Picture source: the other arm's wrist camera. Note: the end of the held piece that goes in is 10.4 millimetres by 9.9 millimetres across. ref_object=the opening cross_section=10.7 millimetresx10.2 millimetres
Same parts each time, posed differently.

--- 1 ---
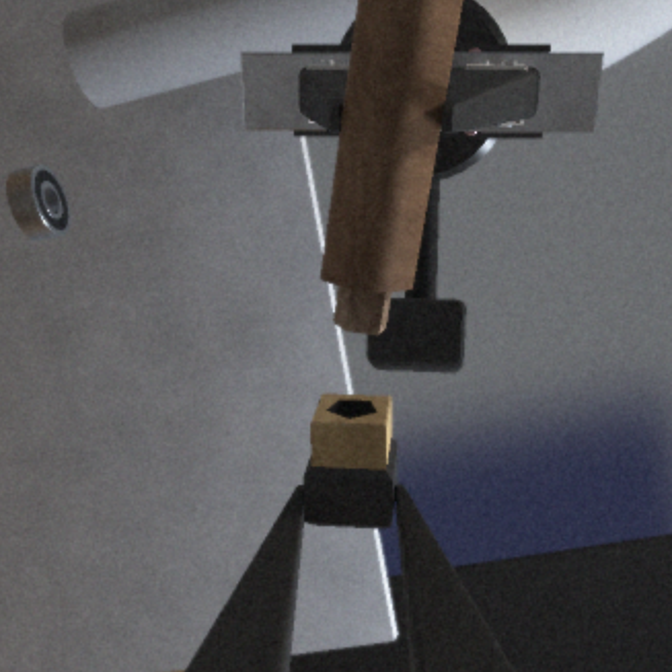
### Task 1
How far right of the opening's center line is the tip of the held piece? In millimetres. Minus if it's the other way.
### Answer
1.5
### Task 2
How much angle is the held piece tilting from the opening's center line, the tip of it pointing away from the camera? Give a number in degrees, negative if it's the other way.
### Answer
-5
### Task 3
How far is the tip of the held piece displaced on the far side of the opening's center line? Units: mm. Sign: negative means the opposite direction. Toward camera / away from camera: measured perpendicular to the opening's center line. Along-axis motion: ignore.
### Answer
-4.2
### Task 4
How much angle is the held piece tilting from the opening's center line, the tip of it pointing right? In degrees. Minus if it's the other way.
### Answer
-9
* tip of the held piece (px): (360, 328)

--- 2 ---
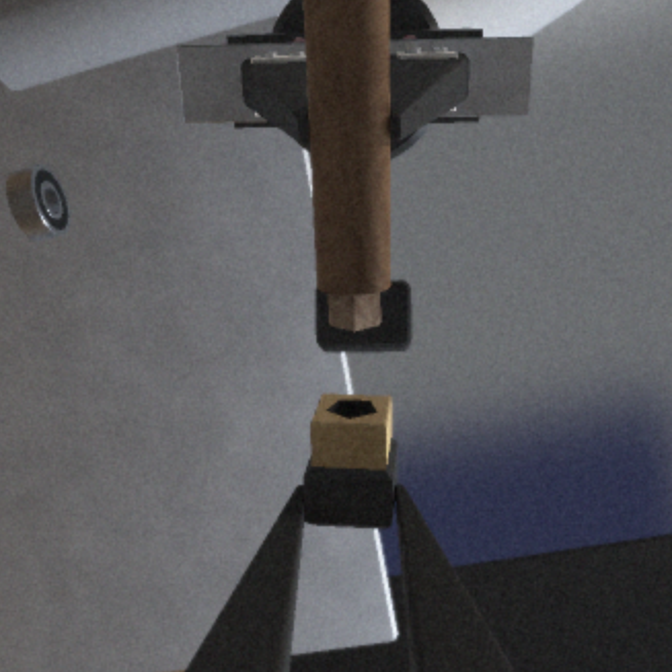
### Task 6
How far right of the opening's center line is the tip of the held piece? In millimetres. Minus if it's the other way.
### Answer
0.5
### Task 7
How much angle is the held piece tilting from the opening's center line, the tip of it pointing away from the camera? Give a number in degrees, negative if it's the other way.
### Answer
2
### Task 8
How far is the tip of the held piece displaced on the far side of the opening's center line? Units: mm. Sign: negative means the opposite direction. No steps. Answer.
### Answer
4.4
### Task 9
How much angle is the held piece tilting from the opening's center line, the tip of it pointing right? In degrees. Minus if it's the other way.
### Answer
1
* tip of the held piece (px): (355, 322)

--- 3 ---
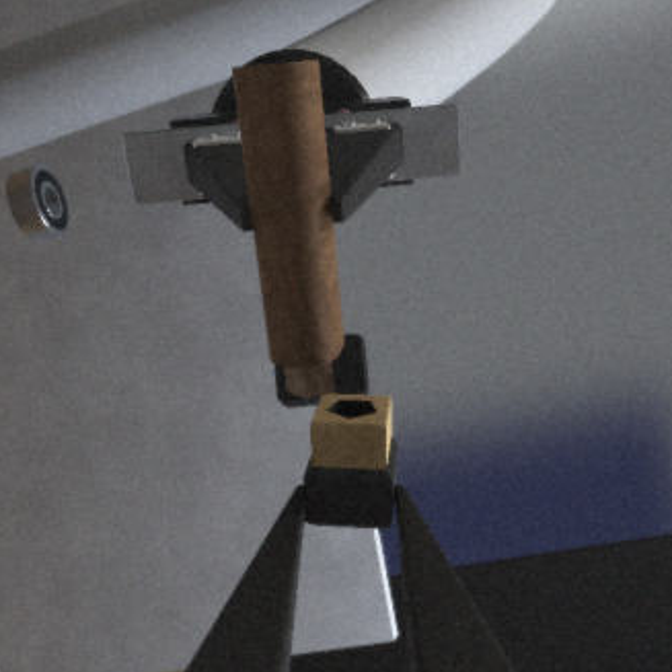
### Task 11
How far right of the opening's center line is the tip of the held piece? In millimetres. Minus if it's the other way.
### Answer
-8.5
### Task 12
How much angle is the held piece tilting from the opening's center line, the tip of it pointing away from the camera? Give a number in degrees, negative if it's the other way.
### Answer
-1
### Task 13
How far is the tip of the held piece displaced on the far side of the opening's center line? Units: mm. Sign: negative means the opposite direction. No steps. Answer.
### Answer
9.3
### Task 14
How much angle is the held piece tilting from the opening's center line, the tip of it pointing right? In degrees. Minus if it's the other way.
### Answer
5
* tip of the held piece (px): (312, 389)

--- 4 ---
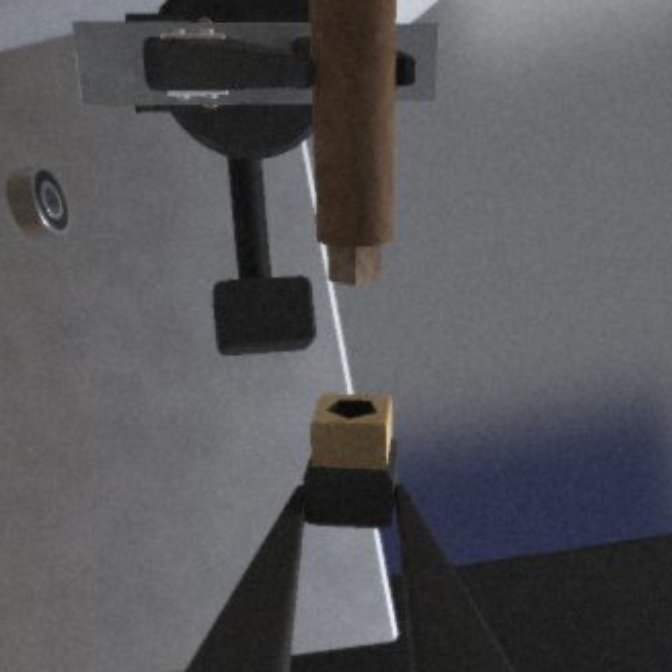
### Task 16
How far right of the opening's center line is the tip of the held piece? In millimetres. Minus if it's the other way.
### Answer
0.4
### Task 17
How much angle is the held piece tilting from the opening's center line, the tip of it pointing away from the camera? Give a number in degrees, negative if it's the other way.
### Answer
3
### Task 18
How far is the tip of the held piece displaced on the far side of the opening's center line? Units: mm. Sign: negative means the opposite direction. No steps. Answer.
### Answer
3.4
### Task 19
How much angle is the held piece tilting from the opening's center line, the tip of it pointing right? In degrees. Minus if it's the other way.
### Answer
0
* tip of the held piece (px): (354, 278)

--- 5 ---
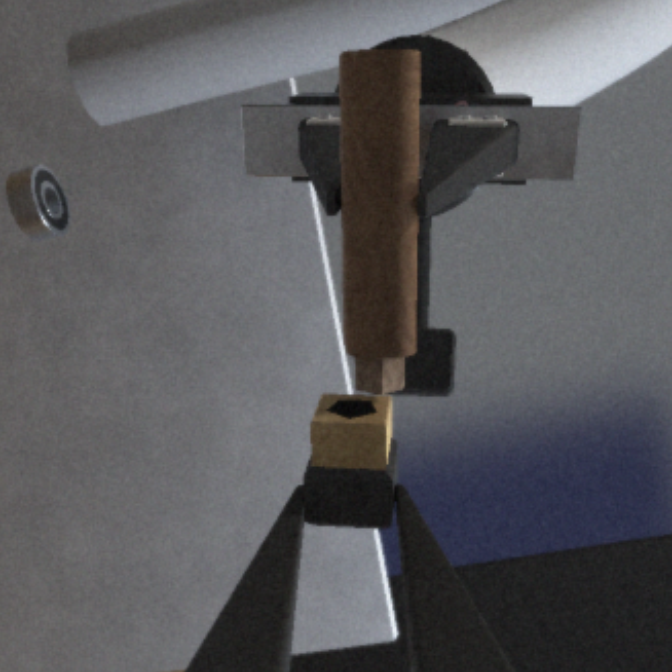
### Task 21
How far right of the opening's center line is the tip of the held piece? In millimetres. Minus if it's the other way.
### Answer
5.5
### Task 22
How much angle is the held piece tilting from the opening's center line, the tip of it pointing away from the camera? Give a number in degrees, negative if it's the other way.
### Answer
-5
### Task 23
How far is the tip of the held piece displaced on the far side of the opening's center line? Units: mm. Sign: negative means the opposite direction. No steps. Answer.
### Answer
6.3
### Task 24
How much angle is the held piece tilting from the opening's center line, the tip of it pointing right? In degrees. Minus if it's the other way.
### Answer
1
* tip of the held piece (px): (379, 387)

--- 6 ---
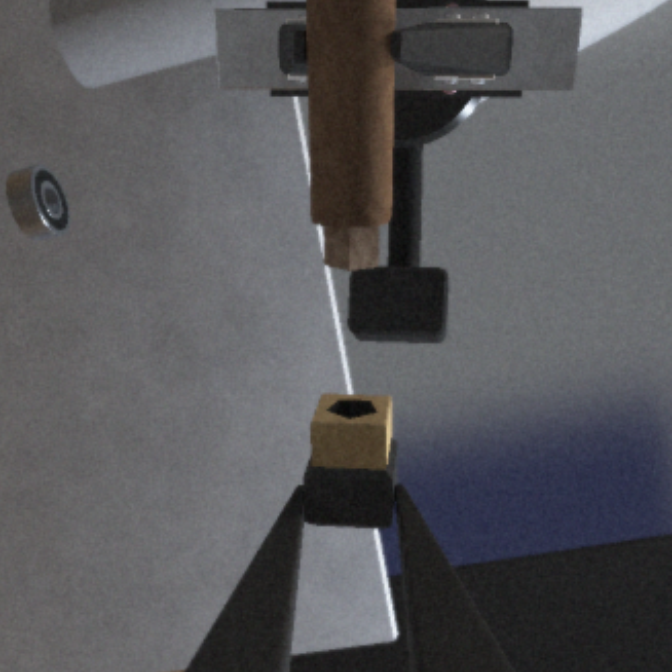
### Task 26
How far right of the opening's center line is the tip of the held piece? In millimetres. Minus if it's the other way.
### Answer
0.0
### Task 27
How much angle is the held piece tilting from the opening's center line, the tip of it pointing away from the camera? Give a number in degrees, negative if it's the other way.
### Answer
0
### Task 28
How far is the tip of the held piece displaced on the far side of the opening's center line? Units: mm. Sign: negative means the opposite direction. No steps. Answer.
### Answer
0.0
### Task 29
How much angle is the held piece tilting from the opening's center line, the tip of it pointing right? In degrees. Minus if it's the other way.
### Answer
0
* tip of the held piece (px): (352, 264)

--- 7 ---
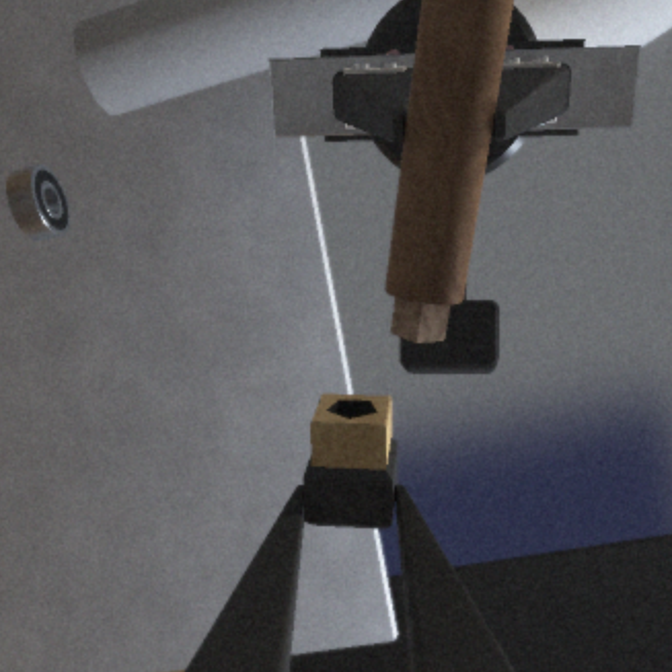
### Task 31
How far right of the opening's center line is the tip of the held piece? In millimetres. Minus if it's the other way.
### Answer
12.7
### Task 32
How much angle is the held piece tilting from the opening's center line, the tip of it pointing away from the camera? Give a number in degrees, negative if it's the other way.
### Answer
0
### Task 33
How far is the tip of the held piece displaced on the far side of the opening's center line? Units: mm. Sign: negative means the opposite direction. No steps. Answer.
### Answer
-5.3
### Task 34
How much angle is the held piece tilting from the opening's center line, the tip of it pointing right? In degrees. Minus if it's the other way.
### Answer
-6
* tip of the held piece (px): (417, 334)

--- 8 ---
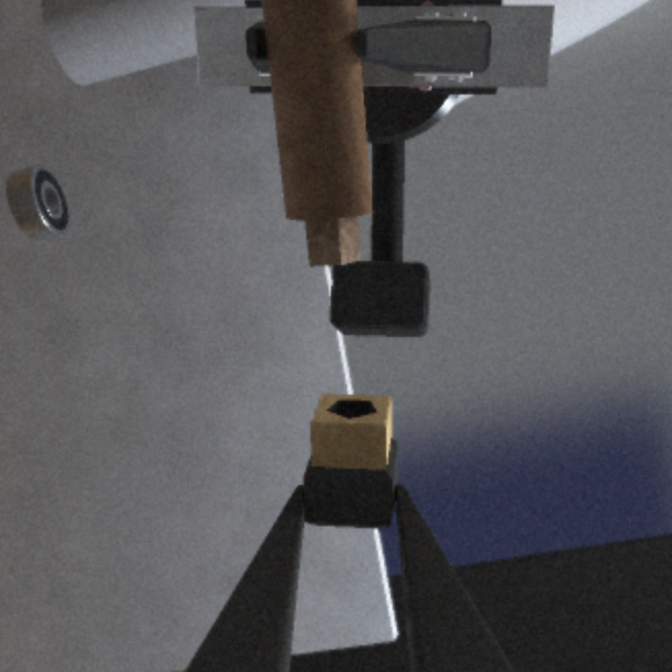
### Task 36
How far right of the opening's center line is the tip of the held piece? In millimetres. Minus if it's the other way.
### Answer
-3.7
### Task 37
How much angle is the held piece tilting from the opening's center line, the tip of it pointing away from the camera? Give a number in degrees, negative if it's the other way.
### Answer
-6
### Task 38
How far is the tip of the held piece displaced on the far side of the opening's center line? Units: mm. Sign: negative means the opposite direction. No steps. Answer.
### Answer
1.2
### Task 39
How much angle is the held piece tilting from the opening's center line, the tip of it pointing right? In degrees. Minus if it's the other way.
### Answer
5
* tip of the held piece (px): (332, 262)
